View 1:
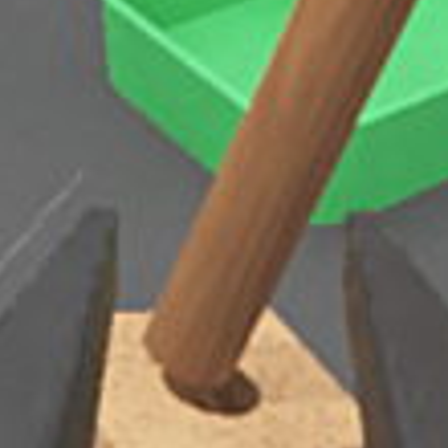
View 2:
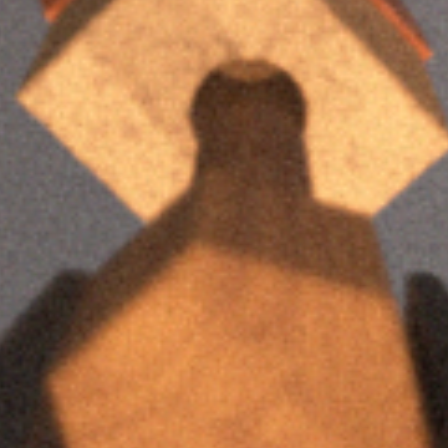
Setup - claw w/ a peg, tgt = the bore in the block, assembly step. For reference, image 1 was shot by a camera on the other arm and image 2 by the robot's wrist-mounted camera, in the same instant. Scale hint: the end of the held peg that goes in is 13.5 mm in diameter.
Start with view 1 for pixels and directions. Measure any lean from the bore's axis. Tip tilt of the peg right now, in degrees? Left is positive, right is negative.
+7°
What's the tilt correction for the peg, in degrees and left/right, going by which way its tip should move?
7° right
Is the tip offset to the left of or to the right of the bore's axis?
Left
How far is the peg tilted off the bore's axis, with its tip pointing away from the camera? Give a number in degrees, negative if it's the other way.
0
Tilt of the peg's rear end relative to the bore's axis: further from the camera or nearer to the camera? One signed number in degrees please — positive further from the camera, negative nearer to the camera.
0
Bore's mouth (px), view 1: [211, 385]
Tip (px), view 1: [188, 354]
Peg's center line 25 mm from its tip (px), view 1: [260, 203]
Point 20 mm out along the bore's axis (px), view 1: [252, 261]
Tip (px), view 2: [252, 159]
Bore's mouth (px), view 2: [248, 115]
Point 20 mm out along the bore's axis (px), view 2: [248, 168]
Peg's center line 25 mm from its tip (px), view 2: [251, 206]
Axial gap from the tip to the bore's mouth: 3.6 mm
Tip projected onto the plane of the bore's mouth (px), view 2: [252, 149]
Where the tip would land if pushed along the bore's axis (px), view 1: [181, 375]
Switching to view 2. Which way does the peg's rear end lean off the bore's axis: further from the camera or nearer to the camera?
Nearer
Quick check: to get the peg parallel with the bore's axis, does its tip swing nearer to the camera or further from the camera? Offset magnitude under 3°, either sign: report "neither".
Nearer
